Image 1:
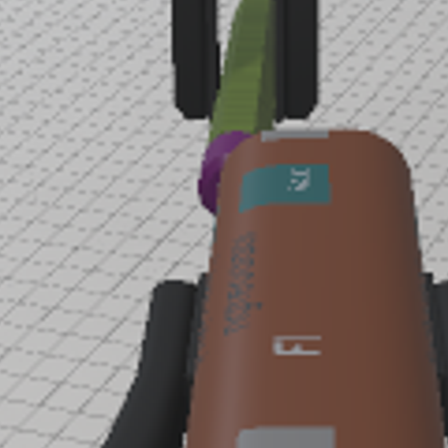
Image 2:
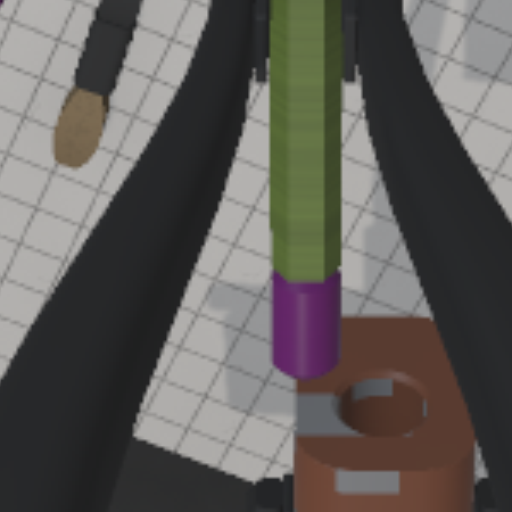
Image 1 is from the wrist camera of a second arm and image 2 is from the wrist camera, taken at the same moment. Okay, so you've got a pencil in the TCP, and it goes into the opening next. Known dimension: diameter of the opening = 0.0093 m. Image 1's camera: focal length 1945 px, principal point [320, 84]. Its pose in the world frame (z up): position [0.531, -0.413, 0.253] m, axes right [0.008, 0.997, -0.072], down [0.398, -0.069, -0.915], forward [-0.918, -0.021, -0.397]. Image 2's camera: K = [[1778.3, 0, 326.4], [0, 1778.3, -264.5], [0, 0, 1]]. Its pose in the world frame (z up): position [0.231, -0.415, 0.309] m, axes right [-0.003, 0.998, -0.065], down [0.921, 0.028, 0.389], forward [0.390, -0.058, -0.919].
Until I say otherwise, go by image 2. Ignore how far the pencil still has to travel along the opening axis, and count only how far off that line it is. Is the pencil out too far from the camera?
No
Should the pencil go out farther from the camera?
Yes
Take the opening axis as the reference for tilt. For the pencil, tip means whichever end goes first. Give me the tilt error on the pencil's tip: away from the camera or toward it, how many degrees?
Toward the camera, 6°
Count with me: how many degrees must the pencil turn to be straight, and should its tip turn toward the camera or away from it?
6 degrees, away from the camera.
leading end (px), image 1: [233, 190]
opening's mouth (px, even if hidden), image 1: [314, 227]
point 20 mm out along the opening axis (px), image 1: [314, 153]
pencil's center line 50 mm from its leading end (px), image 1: [248, 81]
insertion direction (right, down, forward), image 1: [0.00, 0.32, -0.95]
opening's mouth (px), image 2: [382, 402]
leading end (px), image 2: [305, 366]
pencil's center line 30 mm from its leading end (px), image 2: [306, 89]
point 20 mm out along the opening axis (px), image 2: [386, 235]
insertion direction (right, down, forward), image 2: [-0.01, 0.95, 0.31]
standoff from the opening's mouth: 5.7 mm
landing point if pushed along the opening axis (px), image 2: [305, 412]
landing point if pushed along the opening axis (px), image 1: [230, 212]
